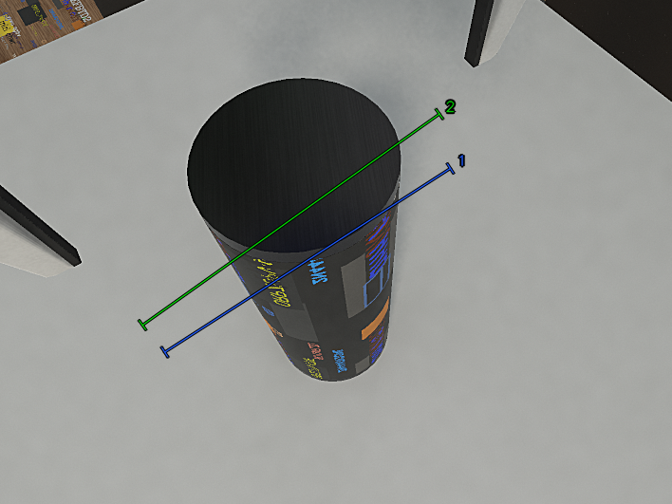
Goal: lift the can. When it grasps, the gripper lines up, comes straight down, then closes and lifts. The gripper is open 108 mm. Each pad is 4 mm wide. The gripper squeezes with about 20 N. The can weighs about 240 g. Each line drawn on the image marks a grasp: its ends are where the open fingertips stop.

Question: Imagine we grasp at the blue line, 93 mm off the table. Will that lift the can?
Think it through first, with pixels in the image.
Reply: Open fingertips: [164, 352] and [450, 168]
Way in: clear.
The fingers overlap it by 41 mm from their tips.
Width at the pads: 52 mm
Once gripped, the pads press on it about 10° from head-on.
Weight: about 240 g
Center of mass: [320, 270], 6 mm horizontally from the middle of where it's gripped
The pads can hold that.
Answer: Yes.
